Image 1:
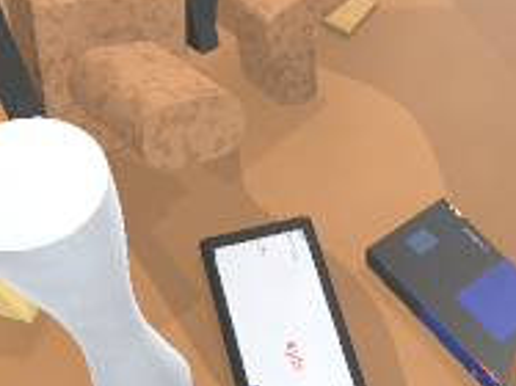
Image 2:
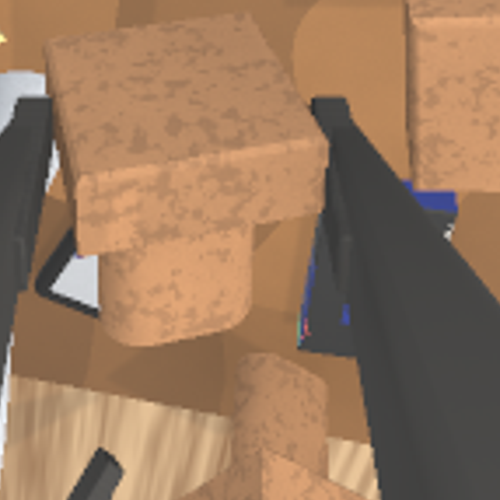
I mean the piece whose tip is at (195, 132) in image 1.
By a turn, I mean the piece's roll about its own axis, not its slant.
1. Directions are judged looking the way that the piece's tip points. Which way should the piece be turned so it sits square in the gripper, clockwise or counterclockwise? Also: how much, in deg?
clockwise, 14 degrees
